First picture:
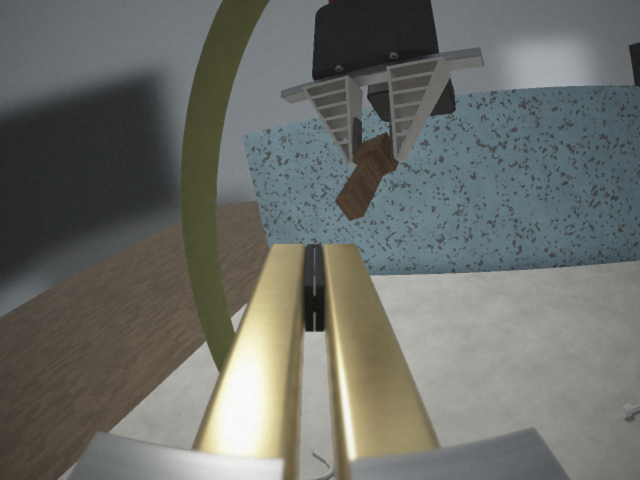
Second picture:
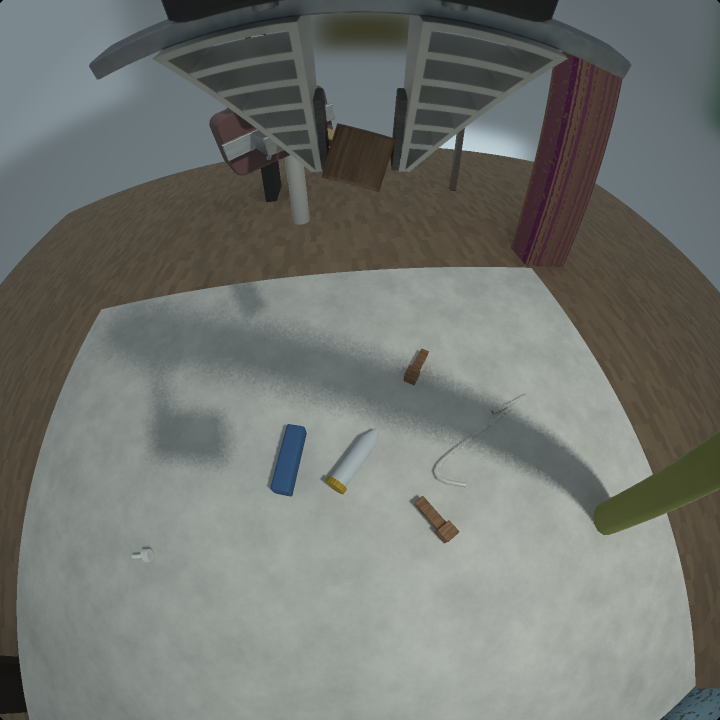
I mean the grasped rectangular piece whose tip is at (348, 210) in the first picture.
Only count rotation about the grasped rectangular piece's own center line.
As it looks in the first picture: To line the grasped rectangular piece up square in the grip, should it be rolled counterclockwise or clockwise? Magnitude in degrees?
clockwise, 16°
